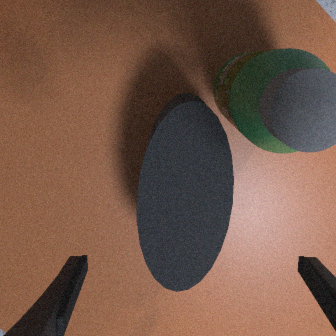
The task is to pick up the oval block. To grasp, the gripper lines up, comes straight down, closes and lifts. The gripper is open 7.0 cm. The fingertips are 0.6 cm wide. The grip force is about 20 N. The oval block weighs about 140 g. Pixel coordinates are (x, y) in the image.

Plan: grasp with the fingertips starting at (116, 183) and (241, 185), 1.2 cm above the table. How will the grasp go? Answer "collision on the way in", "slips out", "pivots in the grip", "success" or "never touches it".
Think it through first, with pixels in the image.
Way in: clear.
The fingers overlap it by 3.3 cm from their tips.
Width at the pads: 4.5 cm
Once gripped, the pads press on it head-on.
Weight: about 140 g
Center of mass: (182, 185), 0.3 cm horizontally from the middle of where it's gripped
The pads can hold that.
Answer: success
